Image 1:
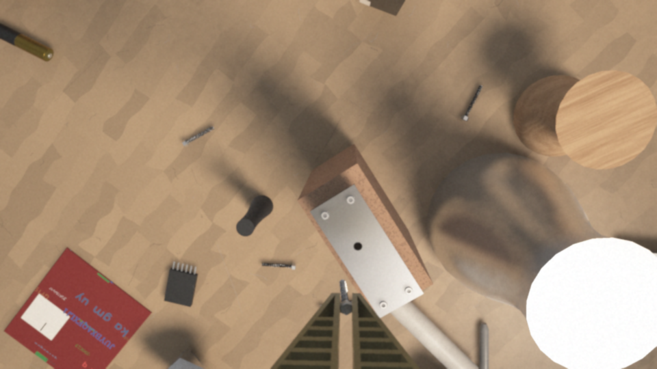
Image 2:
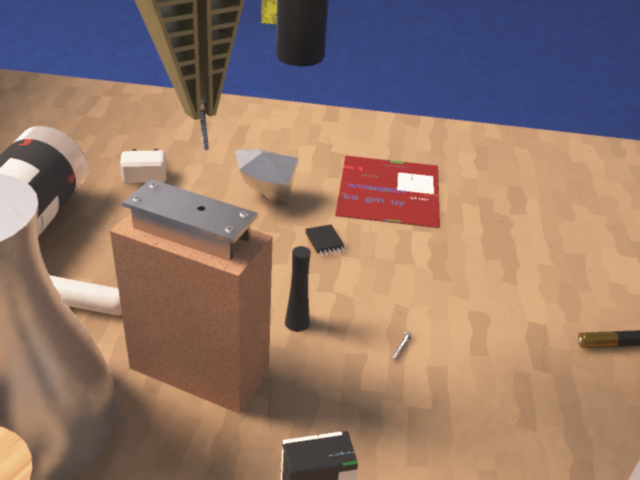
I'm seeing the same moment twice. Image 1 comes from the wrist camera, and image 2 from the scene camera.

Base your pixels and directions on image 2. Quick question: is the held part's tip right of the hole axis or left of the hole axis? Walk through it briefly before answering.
Leading end at (206, 149), hole at (201, 208)
Gap along the axis ≈ 30.0 mm
Pushed straight in, it lands at (208, 198)
Its miss has a component of 7.2 px right
Scale that way ≈ 1.91 px/mm
Offset = 7.2 / 1.91 = 3.8 mm
=> right
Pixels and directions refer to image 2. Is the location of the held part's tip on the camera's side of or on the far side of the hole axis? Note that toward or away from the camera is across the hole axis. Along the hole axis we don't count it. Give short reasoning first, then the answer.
Image 2: leading end at (206, 149), hole at (201, 208)
Image 1: leading end at (342, 282), hole at (357, 246)
Let g be the gap along the axis, d the offset away from image 2's camera, and s the offset to the right in image 2
s ≈ 3.7 mm
In image 2 it looks 30.0 mm out along the axis: 0.82 g + 0.57 d = 30.0
In image 1 it looks 15.3 mm out along the axis: 0.31 g + 0.83 d - 0.47 s = 15.3
Solving: g = 30.1 mm, d = 9.3 mm
=> far side
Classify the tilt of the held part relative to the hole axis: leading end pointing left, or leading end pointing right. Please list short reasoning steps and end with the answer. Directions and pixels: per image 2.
Leading end at (206, 149)
20 mm back along its center line: (202, 114)
If it were straight, that would be at (204, 113)
The difference has a component of 2.3 px left
At about 2.06 px/mm, that's 2.3 / 2.06 = 1.1 mm
Its rear end leans asin(1.1 / 20) = 3° that way, so its leading end points right
=> right
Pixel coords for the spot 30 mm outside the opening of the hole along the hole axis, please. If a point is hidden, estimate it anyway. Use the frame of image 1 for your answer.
(359, 267)
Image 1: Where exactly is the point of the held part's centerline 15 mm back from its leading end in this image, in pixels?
(344, 296)
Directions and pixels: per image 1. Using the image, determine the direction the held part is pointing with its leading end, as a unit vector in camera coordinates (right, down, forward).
[-0.02, -0.18, 0.98]
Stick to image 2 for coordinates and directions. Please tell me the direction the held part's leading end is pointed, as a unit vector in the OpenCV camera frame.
[0.00, 0.77, 0.64]
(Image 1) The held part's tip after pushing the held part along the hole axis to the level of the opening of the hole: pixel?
(343, 259)
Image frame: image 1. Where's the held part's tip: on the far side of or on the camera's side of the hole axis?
far side
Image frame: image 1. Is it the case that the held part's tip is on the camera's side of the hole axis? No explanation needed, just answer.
no
